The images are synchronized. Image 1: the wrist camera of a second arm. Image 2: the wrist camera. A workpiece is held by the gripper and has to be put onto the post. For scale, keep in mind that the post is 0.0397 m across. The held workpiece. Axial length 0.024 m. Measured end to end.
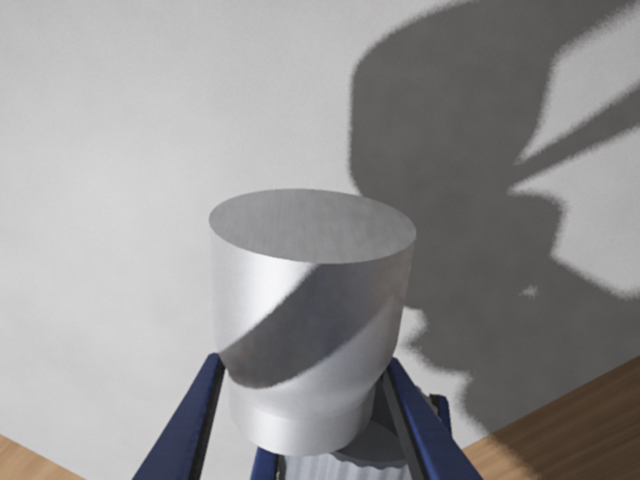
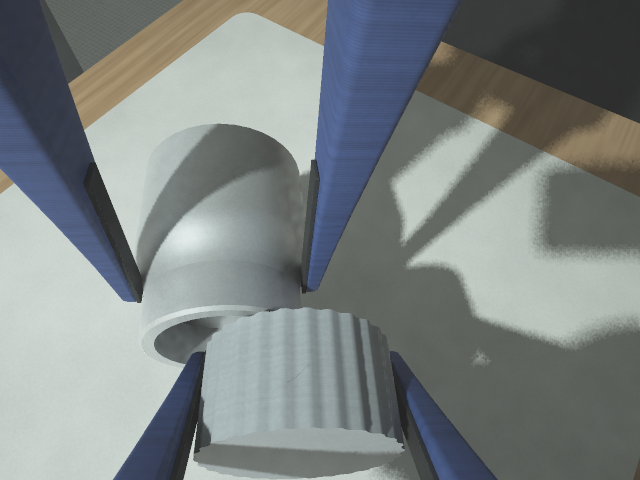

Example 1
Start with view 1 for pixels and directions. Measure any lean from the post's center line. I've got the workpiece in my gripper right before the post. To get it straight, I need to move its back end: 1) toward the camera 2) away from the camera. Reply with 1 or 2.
2
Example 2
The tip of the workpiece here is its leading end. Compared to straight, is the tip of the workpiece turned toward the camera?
No
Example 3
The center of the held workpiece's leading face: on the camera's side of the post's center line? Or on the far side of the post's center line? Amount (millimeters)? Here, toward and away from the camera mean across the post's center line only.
4 mm to the far side
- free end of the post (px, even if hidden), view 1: (300, 397)
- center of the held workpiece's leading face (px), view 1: (362, 405)
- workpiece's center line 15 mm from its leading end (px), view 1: (354, 446)
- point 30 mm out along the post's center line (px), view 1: (295, 473)
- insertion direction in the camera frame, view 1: [0.07, -0.92, -0.39]
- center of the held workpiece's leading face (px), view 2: (298, 352)
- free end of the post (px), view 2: (224, 344)
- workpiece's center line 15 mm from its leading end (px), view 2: (299, 415)
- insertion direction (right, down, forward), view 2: [-0.11, -0.82, 0.56]
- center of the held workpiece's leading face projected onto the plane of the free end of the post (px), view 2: (297, 340)
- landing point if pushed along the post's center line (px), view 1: (364, 396)
